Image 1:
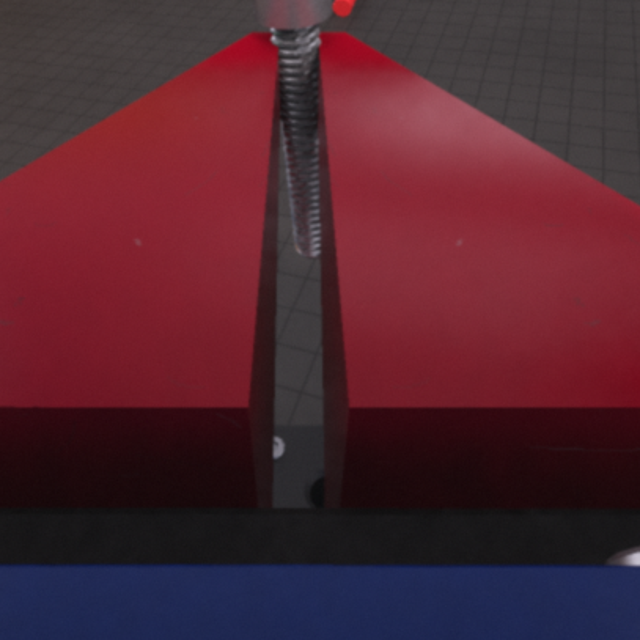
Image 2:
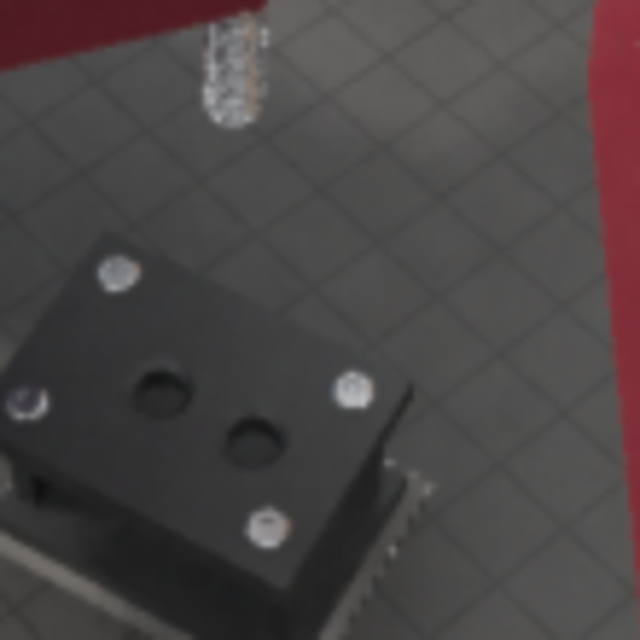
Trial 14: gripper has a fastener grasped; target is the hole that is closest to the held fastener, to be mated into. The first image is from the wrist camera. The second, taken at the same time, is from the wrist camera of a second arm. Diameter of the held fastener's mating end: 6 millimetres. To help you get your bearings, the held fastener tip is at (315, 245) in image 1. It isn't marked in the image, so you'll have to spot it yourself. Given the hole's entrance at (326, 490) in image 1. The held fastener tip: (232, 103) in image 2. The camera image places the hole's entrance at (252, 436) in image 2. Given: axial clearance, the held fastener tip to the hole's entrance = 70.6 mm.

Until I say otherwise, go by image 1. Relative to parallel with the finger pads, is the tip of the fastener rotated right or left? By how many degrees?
5° right
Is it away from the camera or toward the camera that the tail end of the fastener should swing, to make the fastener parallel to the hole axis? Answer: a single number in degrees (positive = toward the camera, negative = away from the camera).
3
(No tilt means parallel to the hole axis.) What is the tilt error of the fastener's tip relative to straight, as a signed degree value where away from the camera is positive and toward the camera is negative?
-3°
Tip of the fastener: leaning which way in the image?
Right
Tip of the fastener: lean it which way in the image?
Left
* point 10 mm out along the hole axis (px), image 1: (324, 464)
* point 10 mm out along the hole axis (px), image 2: (250, 397)
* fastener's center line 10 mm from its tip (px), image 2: (235, 42)
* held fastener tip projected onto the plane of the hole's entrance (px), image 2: (250, 435)
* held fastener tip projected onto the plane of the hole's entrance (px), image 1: (326, 492)
